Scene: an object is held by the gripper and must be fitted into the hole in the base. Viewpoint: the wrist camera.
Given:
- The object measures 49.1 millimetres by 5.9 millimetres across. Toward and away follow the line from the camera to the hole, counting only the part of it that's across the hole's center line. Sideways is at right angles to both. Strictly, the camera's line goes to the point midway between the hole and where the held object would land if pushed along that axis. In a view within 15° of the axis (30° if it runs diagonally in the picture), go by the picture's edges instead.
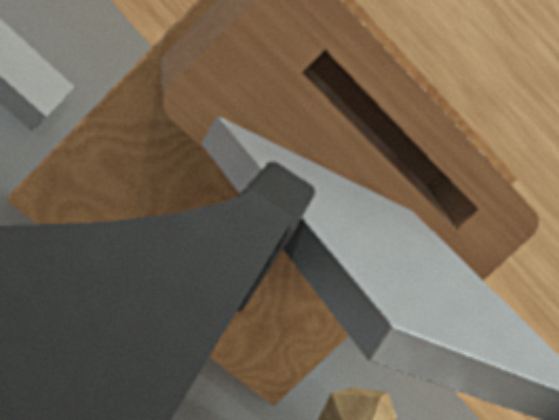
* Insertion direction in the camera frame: [-0.23, -0.46, 0.86]
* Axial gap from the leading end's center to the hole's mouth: 16.2 mm
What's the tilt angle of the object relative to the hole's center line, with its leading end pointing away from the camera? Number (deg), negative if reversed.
-13
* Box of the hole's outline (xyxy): [300, 48, 479, 230]
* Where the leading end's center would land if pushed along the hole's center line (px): (303, 153)
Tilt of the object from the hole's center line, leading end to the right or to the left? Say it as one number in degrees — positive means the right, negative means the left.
-9
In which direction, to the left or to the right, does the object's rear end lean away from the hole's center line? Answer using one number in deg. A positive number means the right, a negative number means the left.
9
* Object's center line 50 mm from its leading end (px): (432, 309)
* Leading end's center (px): (314, 179)
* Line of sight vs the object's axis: 34 degrees
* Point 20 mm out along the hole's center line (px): (416, 175)
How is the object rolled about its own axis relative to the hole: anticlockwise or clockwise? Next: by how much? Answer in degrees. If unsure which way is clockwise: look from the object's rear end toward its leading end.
Anticlockwise, 14 degrees
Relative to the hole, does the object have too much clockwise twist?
No.
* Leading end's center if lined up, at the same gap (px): (411, 169)
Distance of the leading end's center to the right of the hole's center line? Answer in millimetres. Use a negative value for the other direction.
-17.8
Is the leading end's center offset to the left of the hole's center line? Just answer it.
Yes
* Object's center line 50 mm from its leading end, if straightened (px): (360, 287)
